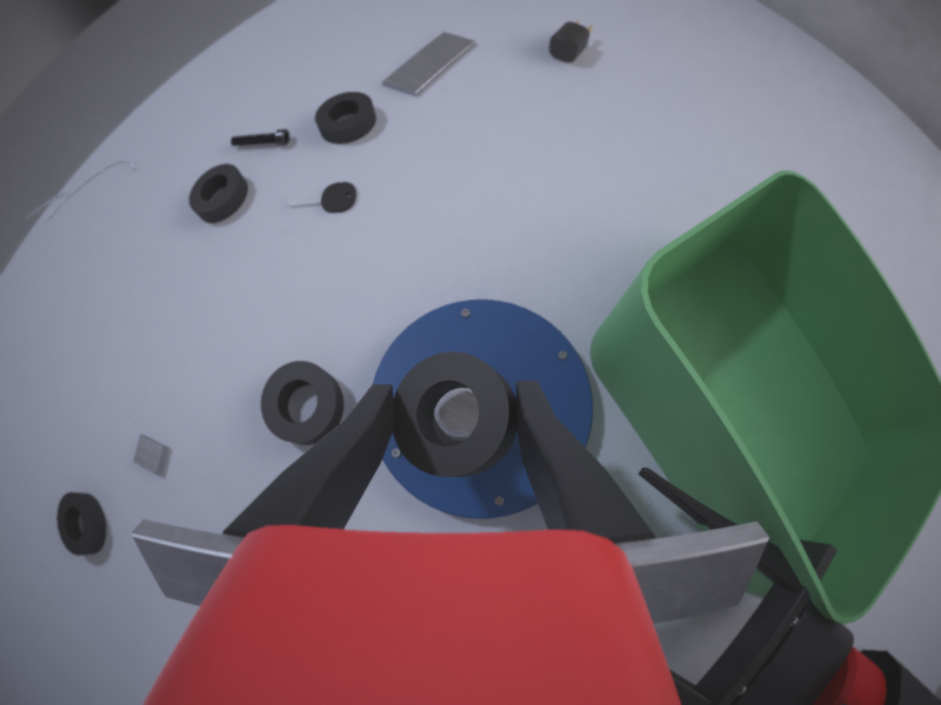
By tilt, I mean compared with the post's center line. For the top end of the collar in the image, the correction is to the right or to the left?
right

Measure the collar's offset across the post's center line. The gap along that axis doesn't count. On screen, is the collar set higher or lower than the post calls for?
lower

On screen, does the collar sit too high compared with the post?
No

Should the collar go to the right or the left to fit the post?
It should go to the left.

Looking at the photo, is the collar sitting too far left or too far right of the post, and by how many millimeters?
Too far right, 1.0 mm
